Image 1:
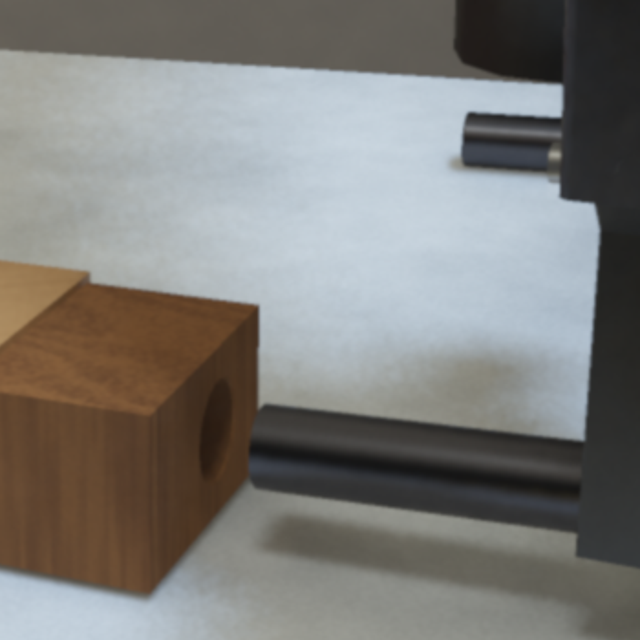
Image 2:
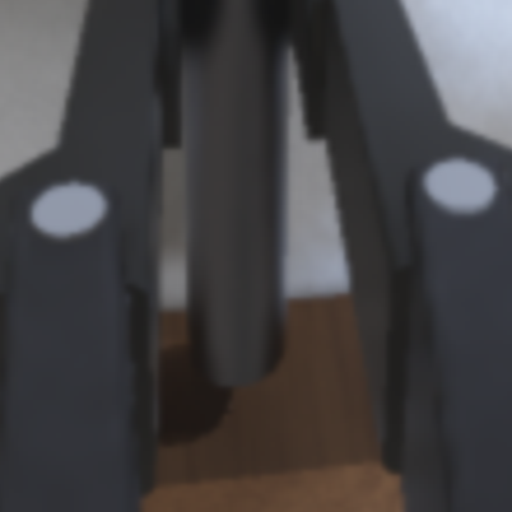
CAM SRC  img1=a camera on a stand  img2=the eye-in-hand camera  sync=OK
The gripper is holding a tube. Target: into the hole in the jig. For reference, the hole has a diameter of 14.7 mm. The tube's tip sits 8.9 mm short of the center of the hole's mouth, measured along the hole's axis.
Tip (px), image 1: (262, 446)
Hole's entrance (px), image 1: (218, 431)
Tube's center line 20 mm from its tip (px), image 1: (409, 465)
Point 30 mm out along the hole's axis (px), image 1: (432, 465)
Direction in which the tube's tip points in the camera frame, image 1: [-0.87, -0.07, 0.48]
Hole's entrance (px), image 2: (173, 390)
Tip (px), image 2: (236, 344)
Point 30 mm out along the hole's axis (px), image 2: (167, 194)
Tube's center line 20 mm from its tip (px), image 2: (236, 215)
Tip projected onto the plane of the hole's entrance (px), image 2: (237, 399)
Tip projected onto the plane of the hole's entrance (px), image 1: (199, 436)
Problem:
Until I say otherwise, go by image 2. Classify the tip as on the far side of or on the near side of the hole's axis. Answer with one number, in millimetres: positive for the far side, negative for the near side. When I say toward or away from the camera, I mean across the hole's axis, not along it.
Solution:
-2.0
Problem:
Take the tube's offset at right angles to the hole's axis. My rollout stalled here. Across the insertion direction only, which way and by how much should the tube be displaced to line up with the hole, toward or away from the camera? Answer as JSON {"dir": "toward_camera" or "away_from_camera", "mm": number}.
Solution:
{"dir": "away_from_camera", "mm": 2.0}
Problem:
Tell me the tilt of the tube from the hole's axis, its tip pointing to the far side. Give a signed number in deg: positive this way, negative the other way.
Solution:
2.0
